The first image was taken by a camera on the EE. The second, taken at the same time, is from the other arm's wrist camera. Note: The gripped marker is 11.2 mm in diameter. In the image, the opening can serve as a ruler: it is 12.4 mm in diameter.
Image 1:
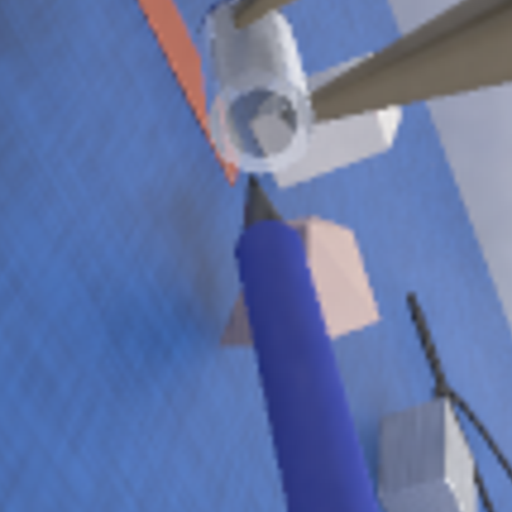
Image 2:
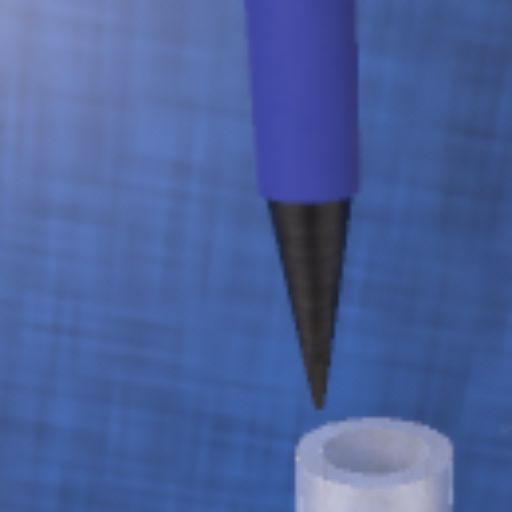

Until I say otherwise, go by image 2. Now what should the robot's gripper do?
Shift the gripped marker 6.5 mm right and 5.9 mm to the near side. Then slide it straight in.
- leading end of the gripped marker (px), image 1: (251, 177)
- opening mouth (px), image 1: (261, 124)
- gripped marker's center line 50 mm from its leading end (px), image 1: (288, 331)
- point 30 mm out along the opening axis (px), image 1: (277, 205)
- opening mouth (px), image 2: (374, 450)
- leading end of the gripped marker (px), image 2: (319, 408)
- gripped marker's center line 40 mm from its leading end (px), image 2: (303, 57)
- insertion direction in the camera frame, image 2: [-0.01, 0.91, 0.42]
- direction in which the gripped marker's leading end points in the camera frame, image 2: [0.01, 0.89, 0.45]
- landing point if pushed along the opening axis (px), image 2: (319, 429)
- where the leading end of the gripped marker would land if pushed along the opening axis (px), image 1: (250, 170)
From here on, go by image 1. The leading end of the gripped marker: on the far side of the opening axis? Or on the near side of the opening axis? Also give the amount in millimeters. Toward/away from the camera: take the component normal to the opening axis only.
far side, 8.1 mm
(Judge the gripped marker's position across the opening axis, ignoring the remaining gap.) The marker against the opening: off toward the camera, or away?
away
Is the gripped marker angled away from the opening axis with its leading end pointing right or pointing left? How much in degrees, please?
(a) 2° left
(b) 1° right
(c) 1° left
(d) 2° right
a
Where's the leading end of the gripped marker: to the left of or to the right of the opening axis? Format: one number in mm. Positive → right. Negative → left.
-3.5
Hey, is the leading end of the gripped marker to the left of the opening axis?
yes
